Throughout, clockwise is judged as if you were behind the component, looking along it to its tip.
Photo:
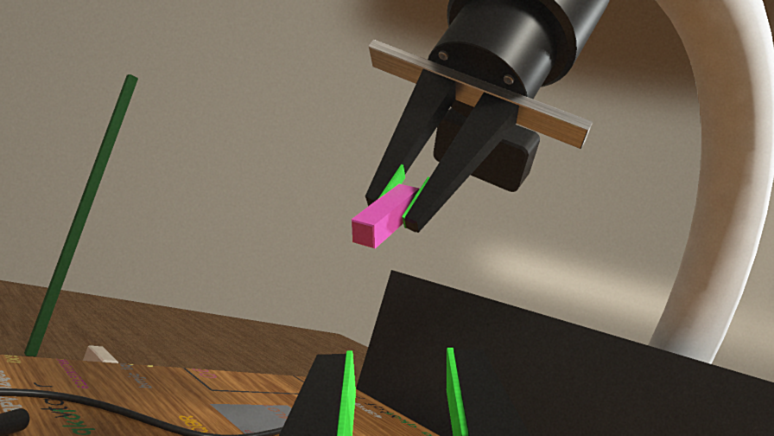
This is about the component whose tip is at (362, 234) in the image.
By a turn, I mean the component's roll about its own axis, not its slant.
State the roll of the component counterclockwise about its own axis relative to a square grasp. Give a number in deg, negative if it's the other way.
-14
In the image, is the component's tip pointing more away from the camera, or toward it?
toward
